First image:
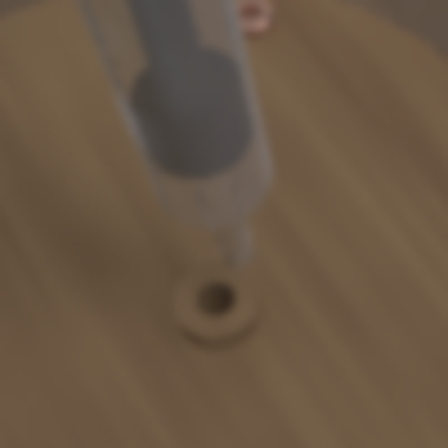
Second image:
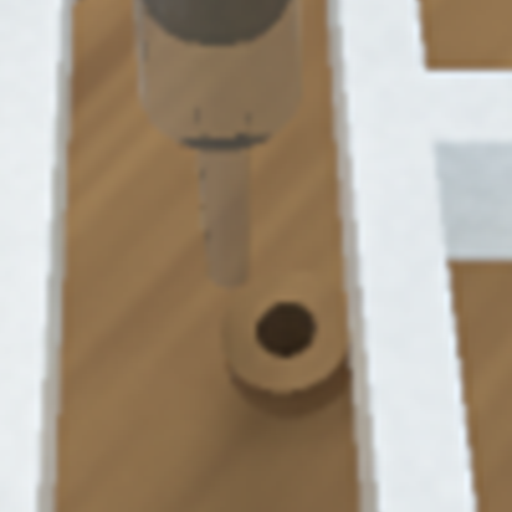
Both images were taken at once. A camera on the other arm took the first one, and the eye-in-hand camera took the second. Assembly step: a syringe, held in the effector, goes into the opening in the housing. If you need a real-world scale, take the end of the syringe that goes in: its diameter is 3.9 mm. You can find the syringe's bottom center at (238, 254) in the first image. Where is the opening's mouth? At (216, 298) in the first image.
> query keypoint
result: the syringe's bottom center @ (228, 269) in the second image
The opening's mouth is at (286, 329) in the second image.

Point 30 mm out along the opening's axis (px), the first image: (171, 136)
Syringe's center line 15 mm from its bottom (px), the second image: (222, 126)
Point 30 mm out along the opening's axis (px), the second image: (215, 54)
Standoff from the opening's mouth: 0.005 m
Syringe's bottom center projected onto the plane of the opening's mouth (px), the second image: (239, 307)
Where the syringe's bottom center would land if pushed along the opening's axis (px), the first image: (243, 276)
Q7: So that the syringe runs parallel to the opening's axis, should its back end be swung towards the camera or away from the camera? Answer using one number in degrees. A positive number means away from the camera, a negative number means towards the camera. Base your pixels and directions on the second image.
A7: 0
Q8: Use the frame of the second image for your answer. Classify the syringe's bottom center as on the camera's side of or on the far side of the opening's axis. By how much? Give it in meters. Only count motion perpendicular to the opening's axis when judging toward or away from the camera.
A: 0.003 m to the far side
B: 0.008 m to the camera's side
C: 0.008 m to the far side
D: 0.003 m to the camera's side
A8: A
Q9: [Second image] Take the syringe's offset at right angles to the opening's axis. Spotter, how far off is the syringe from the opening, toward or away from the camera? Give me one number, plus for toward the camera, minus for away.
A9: -3 mm
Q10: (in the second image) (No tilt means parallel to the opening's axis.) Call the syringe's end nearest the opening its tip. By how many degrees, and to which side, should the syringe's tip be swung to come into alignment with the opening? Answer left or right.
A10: 8 degrees, right
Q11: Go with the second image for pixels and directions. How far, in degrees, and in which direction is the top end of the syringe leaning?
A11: 8° to the right
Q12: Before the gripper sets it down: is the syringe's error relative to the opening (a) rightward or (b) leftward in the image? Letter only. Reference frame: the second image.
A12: b
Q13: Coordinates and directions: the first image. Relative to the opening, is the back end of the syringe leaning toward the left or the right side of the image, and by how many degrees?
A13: Toward the left side, 2 degrees
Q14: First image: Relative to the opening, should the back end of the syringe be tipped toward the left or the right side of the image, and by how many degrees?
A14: Toward the right side, 2 degrees
